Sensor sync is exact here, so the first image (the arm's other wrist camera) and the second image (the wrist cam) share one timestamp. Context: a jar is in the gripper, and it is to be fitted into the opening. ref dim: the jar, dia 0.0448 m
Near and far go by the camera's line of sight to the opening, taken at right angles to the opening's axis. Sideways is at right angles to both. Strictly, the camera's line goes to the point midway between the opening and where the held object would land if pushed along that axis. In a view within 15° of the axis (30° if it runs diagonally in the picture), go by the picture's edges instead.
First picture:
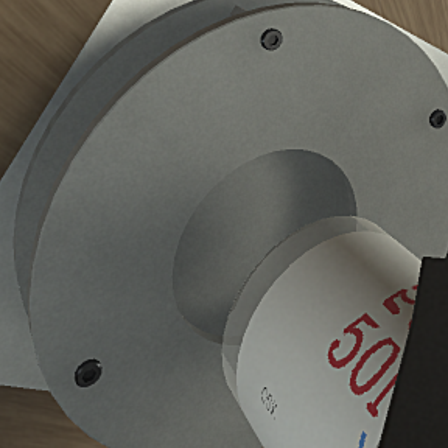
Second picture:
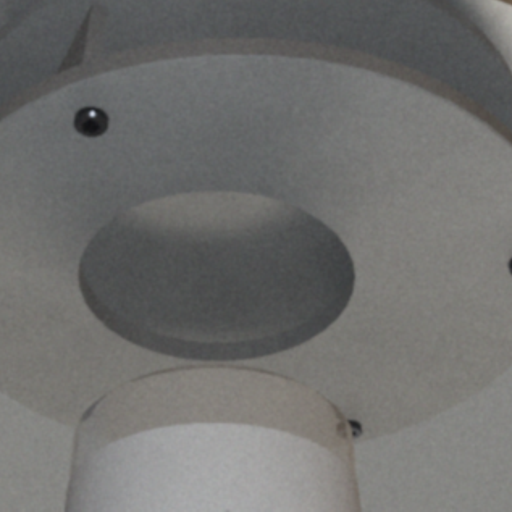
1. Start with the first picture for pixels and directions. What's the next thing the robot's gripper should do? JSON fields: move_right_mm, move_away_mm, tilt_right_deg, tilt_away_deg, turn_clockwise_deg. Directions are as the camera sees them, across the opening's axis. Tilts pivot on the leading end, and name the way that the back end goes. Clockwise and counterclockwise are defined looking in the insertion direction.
{"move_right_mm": 2.2, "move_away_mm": 1.7, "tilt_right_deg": 0, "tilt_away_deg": 1, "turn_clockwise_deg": 0}
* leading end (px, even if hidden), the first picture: (315, 310)
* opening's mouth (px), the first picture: (272, 245)
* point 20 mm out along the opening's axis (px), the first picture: (304, 281)
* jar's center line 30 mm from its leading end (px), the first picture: (381, 386)
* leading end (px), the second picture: (213, 435)
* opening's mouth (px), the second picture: (216, 283)
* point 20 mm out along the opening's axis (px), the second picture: (215, 379)
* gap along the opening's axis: 31.8 mm
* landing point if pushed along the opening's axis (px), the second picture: (215, 274)
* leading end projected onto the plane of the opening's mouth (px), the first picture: (262, 248)
